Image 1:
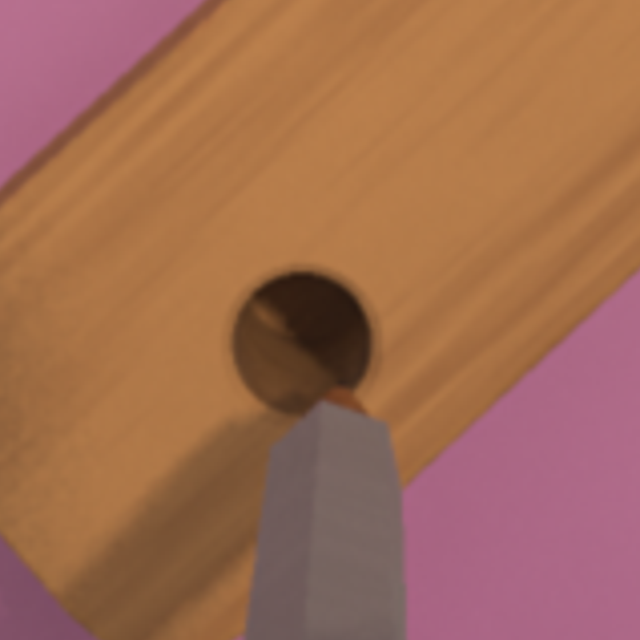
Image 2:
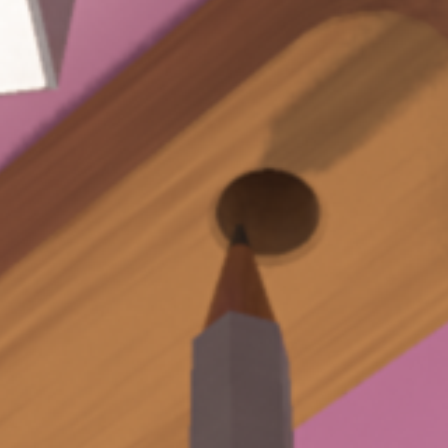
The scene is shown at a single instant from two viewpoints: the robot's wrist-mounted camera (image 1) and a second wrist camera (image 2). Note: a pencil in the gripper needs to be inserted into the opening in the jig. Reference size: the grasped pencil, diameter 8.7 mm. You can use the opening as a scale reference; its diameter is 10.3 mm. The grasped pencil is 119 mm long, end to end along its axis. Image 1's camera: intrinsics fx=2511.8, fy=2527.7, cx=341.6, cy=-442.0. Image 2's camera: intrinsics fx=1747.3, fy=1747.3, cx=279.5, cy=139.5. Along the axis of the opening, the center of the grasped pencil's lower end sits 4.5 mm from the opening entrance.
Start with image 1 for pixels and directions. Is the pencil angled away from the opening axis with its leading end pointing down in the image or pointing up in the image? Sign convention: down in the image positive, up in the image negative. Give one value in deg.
-0.4
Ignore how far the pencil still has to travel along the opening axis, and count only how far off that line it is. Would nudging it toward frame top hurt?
No
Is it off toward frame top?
No
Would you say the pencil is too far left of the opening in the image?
No
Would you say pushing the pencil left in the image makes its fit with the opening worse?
No
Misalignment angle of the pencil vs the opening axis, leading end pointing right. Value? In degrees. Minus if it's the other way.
0.9
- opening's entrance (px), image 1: [302, 346]
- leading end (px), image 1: [340, 387]
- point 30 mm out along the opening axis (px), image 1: [295, 468]
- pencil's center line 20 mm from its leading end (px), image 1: [336, 474]
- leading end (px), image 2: [239, 227]
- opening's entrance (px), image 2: [268, 217]
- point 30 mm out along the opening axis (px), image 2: [270, 416]
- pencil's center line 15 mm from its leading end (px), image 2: [240, 322]
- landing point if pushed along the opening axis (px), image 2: [239, 201]
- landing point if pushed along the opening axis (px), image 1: [340, 371]
